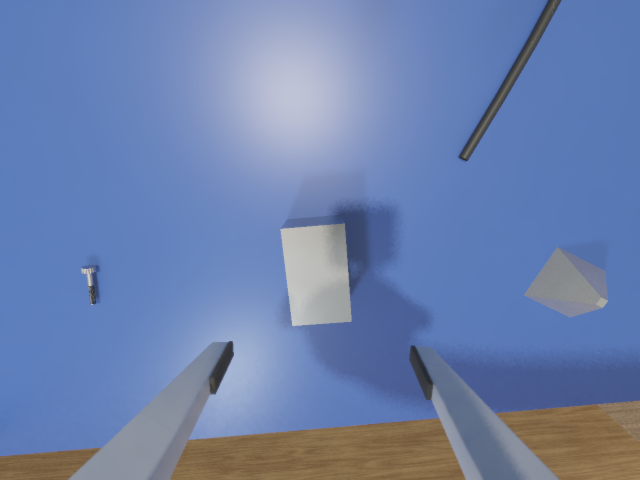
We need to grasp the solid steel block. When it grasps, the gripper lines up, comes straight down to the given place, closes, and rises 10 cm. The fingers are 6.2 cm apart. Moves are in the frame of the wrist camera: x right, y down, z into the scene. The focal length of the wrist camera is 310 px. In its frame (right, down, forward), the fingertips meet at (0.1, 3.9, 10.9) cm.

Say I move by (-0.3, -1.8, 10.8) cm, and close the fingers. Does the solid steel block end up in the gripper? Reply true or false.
true
